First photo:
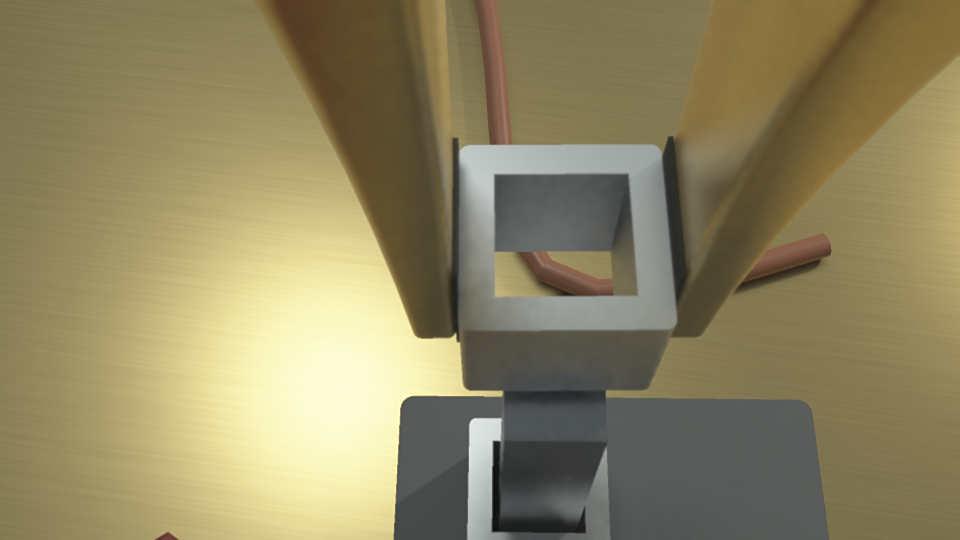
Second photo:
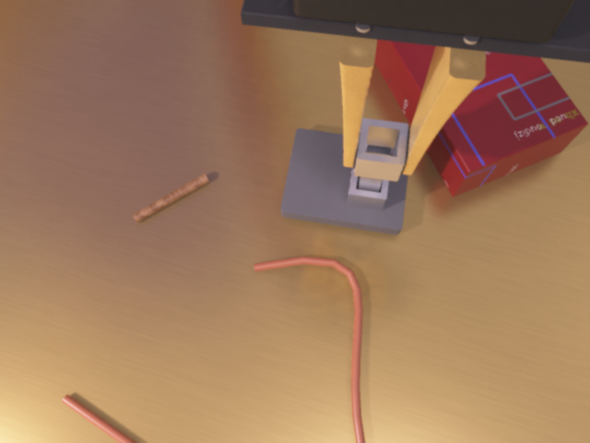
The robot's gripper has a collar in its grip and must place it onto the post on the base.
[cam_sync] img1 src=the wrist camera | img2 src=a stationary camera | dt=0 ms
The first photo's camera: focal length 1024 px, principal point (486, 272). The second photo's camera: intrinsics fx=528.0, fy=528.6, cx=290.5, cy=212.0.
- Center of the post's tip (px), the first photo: (554, 391)
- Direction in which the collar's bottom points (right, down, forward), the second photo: [0.03, 0.36, 0.93]
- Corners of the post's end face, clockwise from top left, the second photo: (369, 131), (392, 134), (390, 155), (366, 151)
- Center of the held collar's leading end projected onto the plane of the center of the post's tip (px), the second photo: (377, 161)
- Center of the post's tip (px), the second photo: (379, 143)
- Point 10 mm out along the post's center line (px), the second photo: (382, 133)
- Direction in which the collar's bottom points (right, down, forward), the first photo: [0.00, 0.44, 0.90]
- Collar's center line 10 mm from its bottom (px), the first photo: (558, 269)
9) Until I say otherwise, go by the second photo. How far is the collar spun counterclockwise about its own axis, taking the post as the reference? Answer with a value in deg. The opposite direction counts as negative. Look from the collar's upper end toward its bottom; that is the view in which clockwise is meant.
1
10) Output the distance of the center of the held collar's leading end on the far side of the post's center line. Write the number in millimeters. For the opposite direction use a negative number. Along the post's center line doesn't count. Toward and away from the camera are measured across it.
-10
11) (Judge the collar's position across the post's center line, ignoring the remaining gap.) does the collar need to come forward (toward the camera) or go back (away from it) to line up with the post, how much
back, 10 mm
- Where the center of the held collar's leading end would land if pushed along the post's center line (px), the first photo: (552, 312)
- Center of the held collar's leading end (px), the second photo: (377, 159)
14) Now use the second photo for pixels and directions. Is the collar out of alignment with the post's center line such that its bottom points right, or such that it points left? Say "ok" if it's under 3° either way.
ok
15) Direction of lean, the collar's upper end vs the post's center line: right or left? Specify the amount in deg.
0°
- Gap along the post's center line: 2 mm
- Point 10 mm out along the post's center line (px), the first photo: (560, 362)
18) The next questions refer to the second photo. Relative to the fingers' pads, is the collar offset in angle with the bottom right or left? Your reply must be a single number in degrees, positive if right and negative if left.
0
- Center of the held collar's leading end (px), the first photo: (553, 305)
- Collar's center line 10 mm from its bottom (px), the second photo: (380, 149)
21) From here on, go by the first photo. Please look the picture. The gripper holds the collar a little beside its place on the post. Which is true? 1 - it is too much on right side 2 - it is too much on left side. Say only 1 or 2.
2
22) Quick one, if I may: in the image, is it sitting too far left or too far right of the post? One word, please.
left
